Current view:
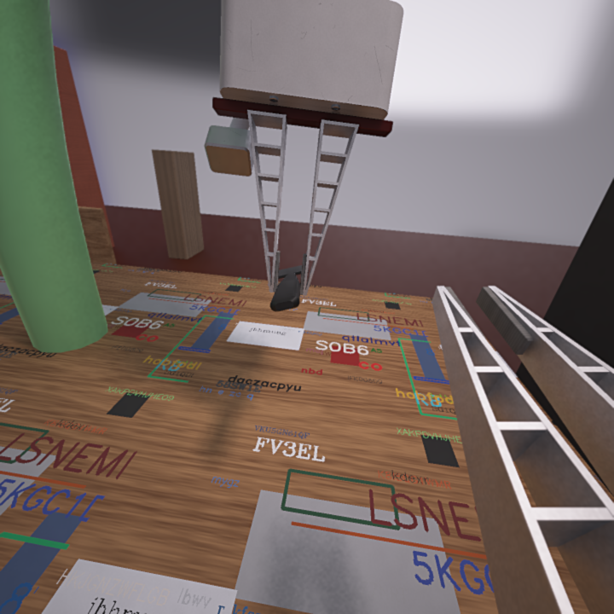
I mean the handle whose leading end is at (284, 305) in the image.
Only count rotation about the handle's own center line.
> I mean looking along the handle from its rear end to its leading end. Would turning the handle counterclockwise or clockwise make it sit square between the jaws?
counterclockwise
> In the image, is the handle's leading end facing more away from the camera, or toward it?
toward
